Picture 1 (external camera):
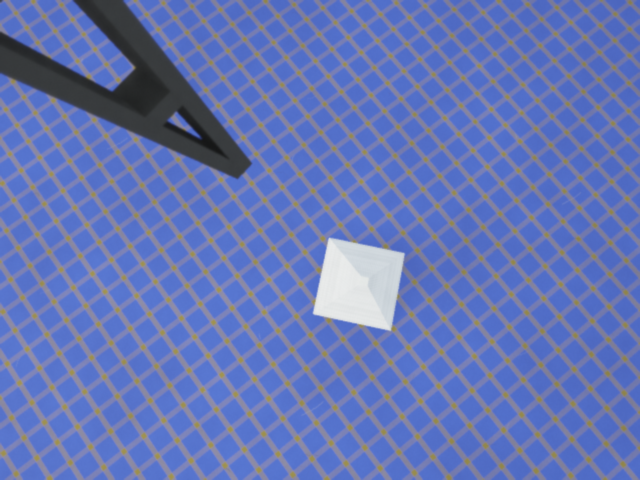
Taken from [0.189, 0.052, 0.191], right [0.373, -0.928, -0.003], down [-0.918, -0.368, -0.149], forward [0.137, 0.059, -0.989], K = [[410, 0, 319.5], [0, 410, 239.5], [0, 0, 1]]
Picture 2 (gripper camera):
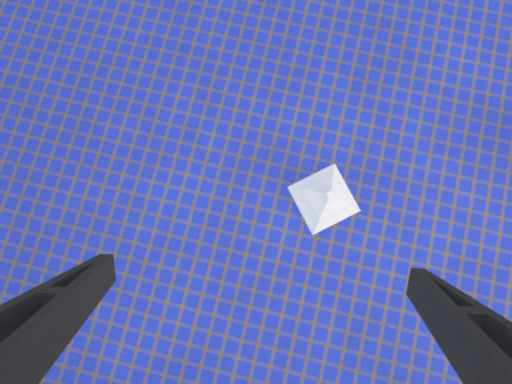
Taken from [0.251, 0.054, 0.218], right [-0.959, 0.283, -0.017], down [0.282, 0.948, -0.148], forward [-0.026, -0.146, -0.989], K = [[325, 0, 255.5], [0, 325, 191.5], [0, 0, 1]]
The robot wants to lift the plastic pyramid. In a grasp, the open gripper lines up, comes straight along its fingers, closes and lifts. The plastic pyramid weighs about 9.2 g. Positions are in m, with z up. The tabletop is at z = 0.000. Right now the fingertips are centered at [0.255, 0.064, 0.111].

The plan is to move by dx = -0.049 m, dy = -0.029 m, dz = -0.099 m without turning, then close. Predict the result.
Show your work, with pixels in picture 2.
Open fingertips: [247, 188] and [395, 194]
Their height above the table: 0.012 m
Way in: clear.
The fingers overlap it by 0.010 m from their tips.
They meet a corner or a slope.
That's too steep for friction to hold.
Answer: It slips out of the fingers as they lift.

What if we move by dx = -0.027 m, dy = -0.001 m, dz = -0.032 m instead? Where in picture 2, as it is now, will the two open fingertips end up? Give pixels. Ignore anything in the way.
[208, 240] and [433, 250]

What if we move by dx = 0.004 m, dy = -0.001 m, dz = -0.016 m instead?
[123, 263] and [378, 274]

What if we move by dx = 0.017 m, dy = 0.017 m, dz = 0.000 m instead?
[75, 334] and [376, 349]

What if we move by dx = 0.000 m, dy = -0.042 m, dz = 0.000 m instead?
[87, 147] and [364, 157]

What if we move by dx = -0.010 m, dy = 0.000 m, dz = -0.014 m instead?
[158, 256] and [416, 268]

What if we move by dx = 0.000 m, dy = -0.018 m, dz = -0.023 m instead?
[130, 218] and [366, 228]

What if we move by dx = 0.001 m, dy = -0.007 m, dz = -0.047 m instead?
[155, 244] and [356, 253]
